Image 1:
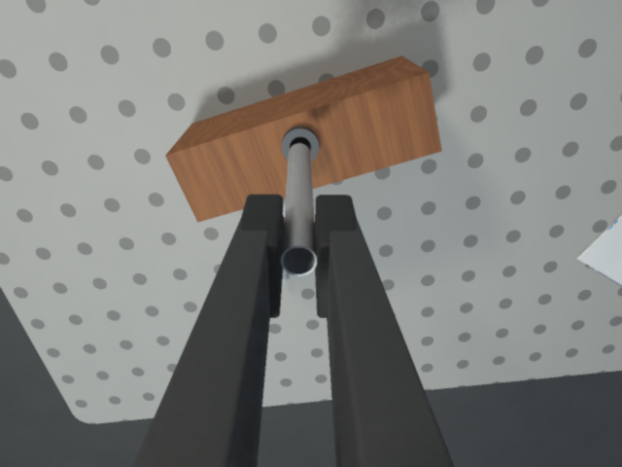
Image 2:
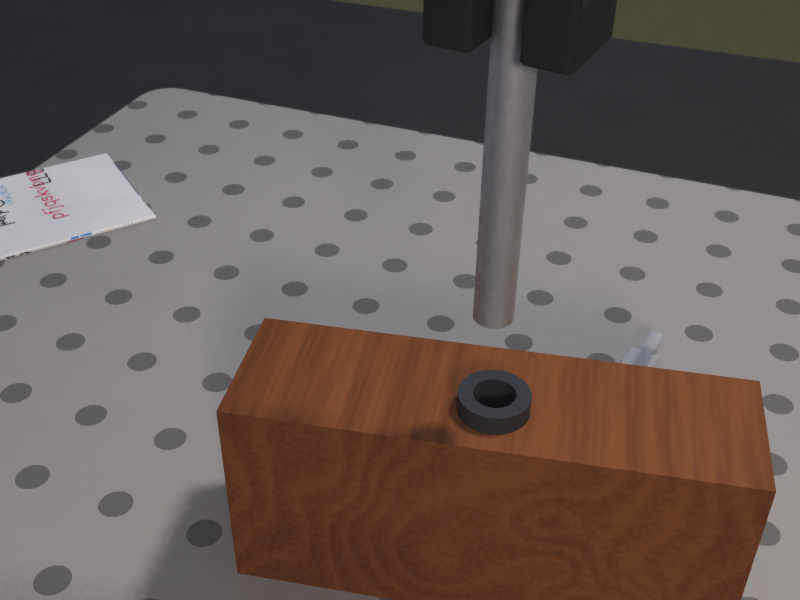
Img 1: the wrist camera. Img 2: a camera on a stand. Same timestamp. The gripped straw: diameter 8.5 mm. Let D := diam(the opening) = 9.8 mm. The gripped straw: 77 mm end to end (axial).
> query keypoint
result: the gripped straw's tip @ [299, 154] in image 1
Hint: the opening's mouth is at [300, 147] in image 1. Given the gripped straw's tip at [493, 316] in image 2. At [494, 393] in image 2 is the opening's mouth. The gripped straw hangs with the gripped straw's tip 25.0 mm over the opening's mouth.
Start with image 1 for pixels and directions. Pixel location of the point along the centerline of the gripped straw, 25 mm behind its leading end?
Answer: [299, 178]
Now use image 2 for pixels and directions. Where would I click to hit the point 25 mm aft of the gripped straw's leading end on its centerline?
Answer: [501, 211]
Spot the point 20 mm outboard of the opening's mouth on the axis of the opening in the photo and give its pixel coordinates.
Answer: [500, 322]
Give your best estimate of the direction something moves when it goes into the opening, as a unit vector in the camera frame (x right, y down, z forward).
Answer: [-0.01, 0.81, 0.58]
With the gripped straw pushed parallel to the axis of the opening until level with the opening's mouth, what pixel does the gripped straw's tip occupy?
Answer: [486, 407]
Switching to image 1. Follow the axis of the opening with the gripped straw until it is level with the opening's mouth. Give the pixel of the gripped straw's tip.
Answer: [299, 135]
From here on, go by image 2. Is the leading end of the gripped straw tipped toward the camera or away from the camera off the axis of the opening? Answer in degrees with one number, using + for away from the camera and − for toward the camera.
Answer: 0
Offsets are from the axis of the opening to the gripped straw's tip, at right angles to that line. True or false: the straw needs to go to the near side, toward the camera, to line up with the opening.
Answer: False
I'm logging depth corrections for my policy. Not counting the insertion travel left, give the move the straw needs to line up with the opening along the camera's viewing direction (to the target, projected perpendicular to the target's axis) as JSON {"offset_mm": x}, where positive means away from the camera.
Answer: {"offset_mm": 5}
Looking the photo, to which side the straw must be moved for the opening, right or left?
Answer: Right
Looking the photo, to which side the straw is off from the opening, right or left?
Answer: Left
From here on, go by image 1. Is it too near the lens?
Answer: Yes
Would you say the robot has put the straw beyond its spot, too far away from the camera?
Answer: No
